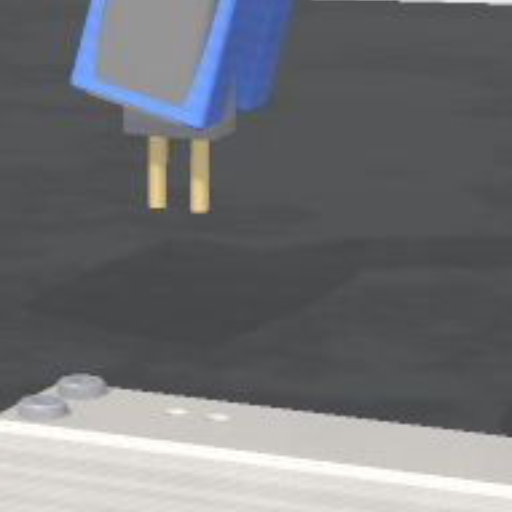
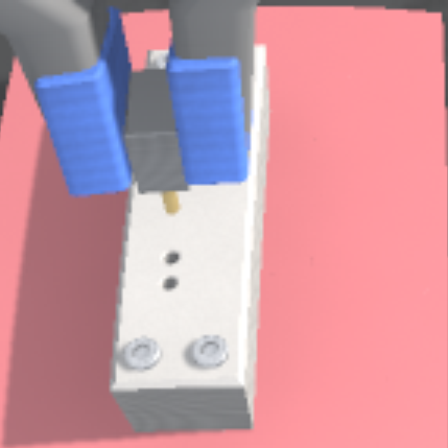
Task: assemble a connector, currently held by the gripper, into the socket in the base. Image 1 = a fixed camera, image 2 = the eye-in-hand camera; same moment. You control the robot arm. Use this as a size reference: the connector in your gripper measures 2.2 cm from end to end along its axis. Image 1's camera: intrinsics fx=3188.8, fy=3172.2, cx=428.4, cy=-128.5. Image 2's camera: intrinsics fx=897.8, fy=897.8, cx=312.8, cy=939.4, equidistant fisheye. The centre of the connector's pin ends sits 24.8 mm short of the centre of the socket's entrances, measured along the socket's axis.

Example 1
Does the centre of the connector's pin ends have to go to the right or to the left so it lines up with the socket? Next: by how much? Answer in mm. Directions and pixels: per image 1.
2.7 mm right
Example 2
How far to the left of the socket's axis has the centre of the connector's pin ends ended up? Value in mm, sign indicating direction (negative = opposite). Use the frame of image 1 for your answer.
2.7
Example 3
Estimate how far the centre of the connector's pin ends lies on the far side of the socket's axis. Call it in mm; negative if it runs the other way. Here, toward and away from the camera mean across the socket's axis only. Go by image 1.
-3.4
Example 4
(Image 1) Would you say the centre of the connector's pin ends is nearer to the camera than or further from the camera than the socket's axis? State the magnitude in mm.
3.4 mm nearer
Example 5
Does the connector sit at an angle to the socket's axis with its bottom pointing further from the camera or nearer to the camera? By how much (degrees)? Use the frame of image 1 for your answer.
2° further
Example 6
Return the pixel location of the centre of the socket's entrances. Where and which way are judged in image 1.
(196, 415)
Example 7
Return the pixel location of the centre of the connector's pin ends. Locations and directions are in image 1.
(178, 208)
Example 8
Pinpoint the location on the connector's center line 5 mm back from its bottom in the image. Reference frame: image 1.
(178, 165)
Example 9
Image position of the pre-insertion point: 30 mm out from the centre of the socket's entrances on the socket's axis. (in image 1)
(203, 158)
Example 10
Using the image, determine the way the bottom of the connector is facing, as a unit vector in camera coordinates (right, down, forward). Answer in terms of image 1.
[-0.02, 0.99, 0.12]
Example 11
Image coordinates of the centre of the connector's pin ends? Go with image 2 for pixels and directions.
(173, 194)
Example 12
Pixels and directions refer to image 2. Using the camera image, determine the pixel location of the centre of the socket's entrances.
(169, 269)
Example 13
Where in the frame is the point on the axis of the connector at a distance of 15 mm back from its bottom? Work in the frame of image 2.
(160, 132)
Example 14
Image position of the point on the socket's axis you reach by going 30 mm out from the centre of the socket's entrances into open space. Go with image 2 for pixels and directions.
(136, 169)
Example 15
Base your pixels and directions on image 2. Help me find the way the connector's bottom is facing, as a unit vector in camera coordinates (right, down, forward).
[-0.03, -0.24, 0.97]
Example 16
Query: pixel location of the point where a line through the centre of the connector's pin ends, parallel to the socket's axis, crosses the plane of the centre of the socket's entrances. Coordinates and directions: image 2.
(195, 274)
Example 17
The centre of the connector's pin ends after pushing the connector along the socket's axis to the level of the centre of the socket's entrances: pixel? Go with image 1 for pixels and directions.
(172, 422)
